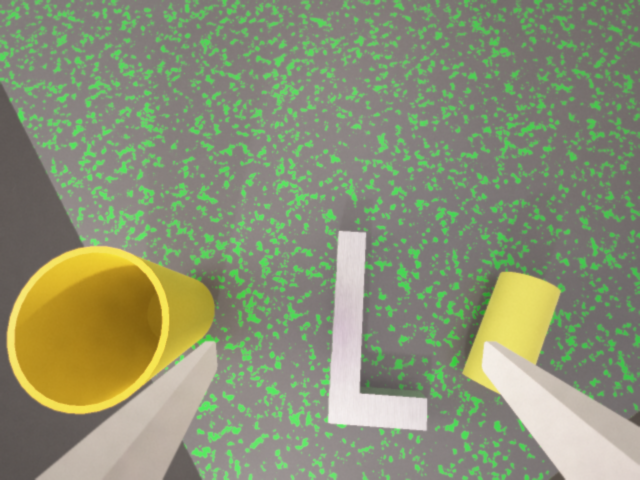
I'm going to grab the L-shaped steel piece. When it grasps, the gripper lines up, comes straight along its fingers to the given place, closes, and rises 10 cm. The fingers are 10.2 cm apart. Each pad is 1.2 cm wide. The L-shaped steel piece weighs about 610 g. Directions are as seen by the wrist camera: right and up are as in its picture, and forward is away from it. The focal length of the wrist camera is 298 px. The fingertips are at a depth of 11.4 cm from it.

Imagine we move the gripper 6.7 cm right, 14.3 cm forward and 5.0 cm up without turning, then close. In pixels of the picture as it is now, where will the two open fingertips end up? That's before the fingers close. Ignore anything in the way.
(351, 233) and (470, 232)

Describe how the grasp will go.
A finger hits the L-shaped steel piece on the way in.
